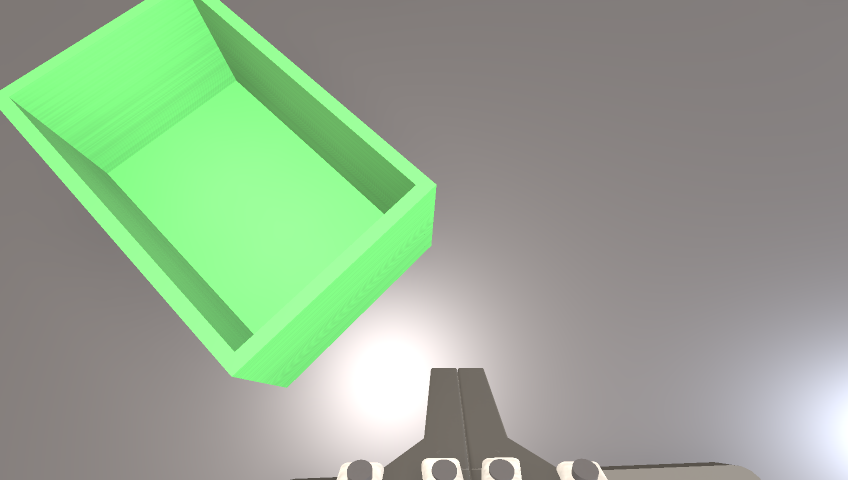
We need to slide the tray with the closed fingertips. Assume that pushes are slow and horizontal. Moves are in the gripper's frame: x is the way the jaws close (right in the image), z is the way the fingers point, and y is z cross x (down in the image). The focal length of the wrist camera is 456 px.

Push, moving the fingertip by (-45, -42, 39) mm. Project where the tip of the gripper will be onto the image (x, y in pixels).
(299, 190)

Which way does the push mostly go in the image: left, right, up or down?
up

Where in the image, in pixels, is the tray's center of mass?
(242, 187)

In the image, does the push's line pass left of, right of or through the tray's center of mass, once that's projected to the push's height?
Right of it

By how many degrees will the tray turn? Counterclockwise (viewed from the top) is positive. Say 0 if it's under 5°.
8

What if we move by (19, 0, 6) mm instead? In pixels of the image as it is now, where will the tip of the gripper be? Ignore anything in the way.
(525, 380)

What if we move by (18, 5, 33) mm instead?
(503, 336)

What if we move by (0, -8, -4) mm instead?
(458, 381)
